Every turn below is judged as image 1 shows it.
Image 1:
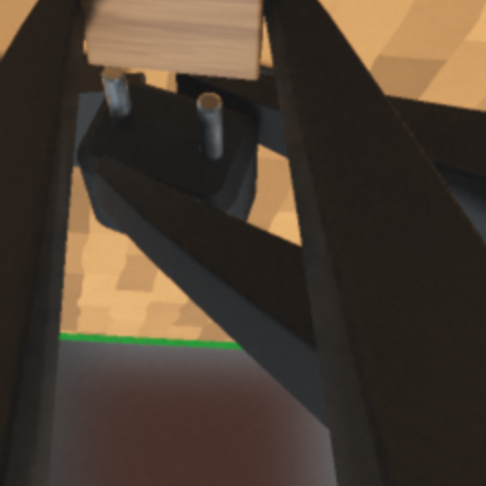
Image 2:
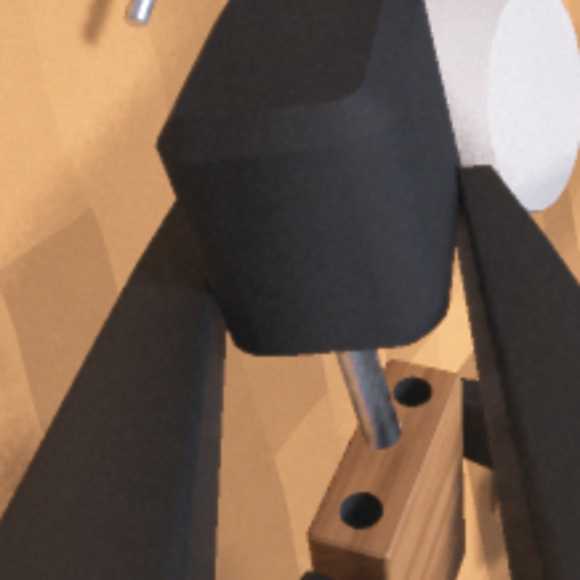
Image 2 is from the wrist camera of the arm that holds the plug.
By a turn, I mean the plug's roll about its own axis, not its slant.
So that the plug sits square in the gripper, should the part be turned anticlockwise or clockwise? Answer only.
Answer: Clockwise
